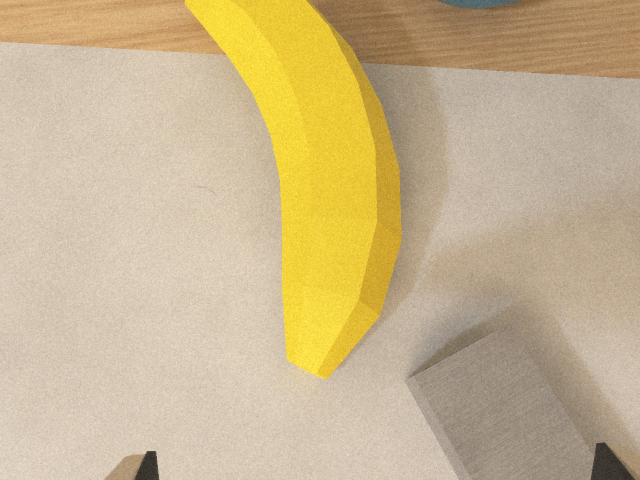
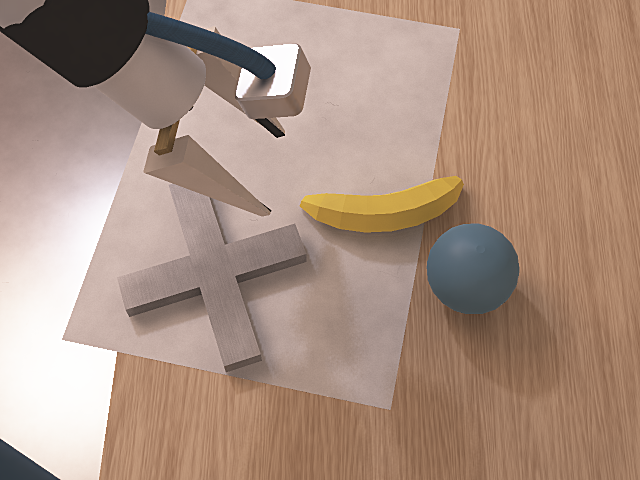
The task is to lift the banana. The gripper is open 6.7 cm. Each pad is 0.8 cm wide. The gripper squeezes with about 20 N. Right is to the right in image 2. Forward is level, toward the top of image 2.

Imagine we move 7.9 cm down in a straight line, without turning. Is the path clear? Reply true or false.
false
